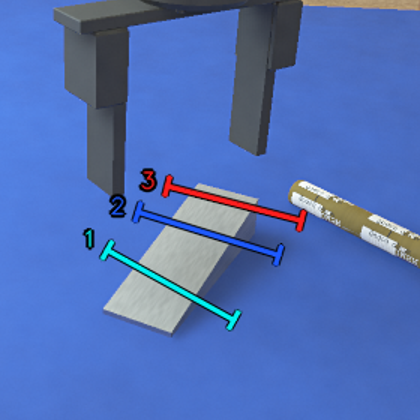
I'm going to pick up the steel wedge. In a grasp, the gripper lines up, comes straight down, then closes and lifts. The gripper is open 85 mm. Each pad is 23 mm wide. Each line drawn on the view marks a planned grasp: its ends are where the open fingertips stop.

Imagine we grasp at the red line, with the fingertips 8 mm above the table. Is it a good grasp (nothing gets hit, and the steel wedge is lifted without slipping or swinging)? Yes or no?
No
